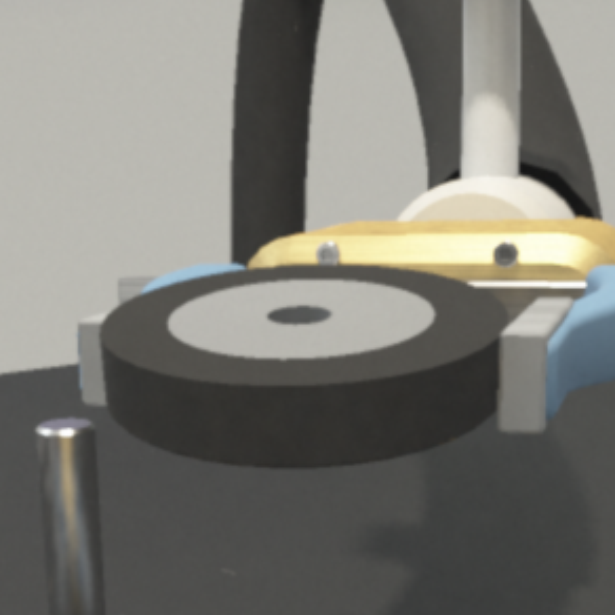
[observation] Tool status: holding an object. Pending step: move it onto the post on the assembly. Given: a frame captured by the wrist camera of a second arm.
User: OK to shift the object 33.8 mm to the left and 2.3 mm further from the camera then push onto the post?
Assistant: Not yet. Tilt the object's tail end 9 degrees further from the camera, pivoting on its lower end. Then make that move, and guide it straight on.
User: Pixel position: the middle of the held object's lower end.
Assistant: (301, 388)
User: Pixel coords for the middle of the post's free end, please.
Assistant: (65, 424)
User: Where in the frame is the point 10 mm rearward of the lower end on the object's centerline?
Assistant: (299, 321)
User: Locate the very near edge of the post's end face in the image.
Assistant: (63, 430)
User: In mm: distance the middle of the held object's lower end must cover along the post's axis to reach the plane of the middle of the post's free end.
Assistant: 4.4 mm
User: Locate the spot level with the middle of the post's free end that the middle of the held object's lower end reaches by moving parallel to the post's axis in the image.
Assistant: (301, 419)
